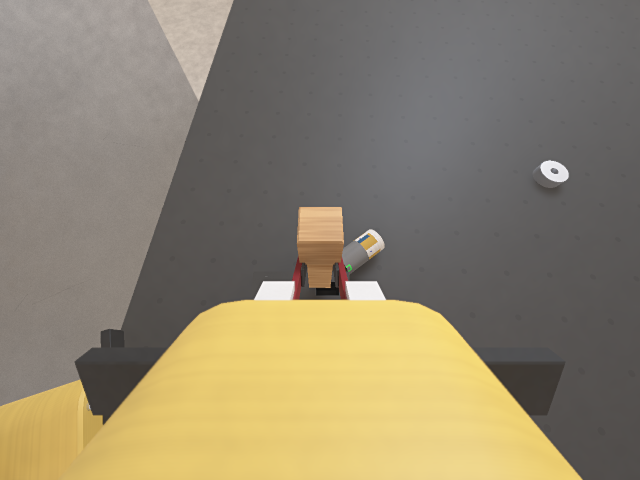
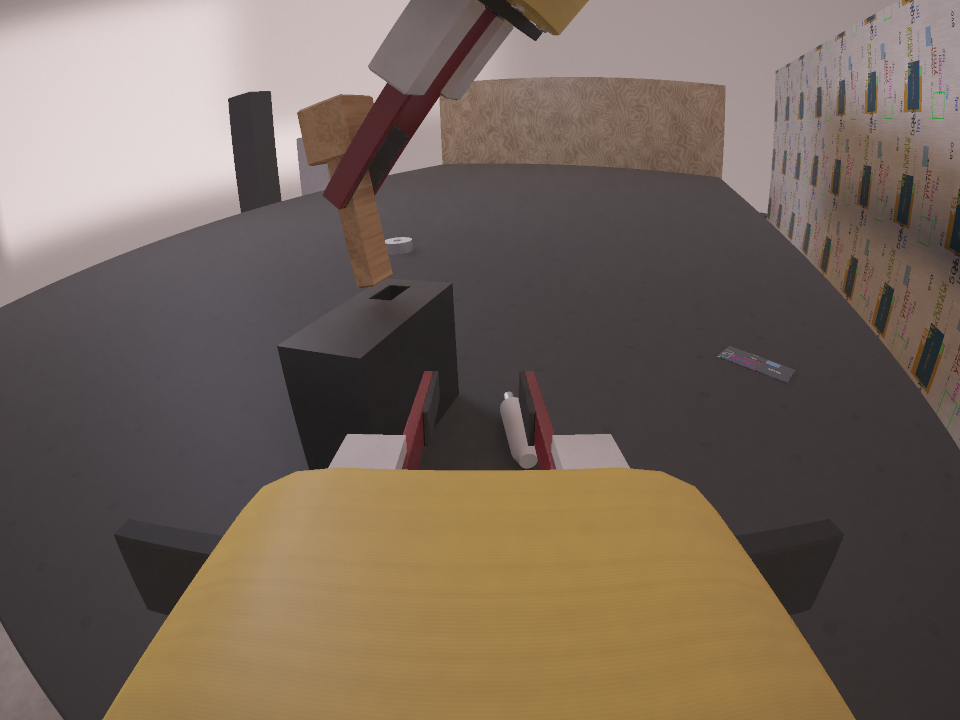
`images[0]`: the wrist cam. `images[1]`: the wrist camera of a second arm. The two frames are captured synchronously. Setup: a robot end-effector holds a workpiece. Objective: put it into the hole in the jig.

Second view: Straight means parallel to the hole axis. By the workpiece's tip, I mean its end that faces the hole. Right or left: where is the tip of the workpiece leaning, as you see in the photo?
right
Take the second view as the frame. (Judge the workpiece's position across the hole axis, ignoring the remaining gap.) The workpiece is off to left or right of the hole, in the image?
Left
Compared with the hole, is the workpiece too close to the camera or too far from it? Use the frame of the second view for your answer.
Too close
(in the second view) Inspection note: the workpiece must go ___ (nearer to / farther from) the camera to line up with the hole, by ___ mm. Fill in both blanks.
Farther from, 4 mm
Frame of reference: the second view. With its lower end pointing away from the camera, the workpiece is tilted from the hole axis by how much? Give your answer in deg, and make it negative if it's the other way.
-5
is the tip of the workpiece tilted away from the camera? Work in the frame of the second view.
no
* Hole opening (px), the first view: (327, 288)
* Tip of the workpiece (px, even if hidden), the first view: (319, 283)
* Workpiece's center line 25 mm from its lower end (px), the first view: (319, 269)
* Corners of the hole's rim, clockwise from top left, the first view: (315, 281), (338, 281), (339, 295), (315, 295)
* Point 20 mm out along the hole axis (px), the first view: (327, 283)
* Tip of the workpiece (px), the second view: (375, 282)
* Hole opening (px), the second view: (390, 292)
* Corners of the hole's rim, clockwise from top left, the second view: (369, 298), (389, 285), (410, 286), (390, 300)
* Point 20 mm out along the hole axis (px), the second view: (385, 249)
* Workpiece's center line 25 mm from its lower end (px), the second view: (362, 227)
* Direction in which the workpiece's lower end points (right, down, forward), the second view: [0.18, 0.90, 0.38]
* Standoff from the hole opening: 7 mm
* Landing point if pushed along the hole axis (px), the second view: (377, 296)
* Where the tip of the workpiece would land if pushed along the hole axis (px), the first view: (319, 284)
